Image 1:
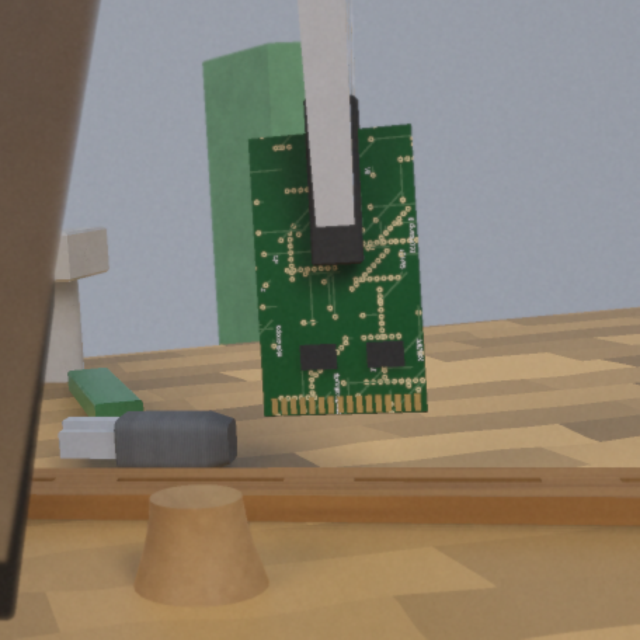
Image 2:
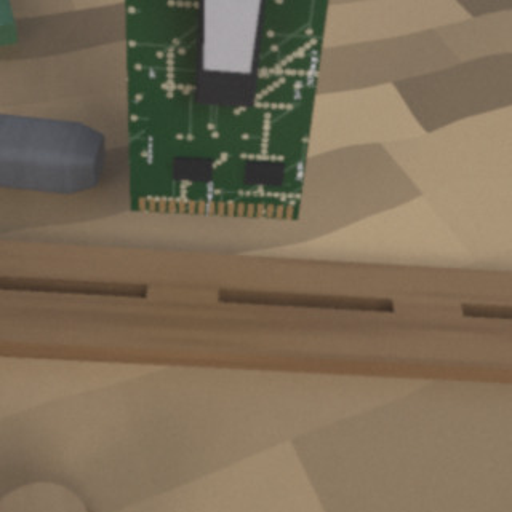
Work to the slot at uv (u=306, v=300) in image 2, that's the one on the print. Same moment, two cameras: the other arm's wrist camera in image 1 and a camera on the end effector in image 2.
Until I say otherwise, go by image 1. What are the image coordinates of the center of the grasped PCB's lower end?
x=344, y=414

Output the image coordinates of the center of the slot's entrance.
x=445, y=479

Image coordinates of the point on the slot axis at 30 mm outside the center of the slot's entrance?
x=439, y=333

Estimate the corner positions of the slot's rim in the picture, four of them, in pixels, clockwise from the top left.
x=354, y=477, x=540, y=477, x=541, y=481, x=354, y=481

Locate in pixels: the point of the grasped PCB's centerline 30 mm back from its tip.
x=336, y=276

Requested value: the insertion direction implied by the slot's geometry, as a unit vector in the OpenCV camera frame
[0.07, 0.99, 0.10]

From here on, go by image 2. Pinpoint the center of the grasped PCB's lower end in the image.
x=214, y=213

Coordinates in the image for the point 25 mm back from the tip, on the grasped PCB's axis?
x=220, y=116

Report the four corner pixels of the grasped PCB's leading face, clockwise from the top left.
x=131, y=206, x=297, y=215, x=298, y=220, x=130, y=211

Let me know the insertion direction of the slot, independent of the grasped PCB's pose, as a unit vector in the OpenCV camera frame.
[-0.09, 0.79, 0.61]

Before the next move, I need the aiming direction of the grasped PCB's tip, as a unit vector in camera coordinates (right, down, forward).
[-0.08, 0.84, 0.54]

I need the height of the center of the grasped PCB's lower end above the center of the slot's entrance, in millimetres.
11.5 mm

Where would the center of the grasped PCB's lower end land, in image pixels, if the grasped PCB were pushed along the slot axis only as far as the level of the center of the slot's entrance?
x=212, y=248

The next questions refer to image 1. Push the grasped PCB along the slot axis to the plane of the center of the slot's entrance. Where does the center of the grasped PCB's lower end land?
x=347, y=466

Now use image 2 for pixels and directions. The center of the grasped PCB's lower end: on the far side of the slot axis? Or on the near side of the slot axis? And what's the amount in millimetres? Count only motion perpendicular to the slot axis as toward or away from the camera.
Far side, 9.6 mm

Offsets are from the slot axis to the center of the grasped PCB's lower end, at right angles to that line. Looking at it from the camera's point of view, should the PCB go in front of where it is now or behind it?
front

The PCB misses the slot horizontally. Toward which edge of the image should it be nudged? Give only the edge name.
right

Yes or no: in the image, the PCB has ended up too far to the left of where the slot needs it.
Yes

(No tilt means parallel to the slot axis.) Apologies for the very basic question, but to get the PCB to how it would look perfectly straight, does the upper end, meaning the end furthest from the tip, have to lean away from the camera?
No

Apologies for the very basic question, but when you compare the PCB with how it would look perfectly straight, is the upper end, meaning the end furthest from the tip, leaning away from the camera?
Yes
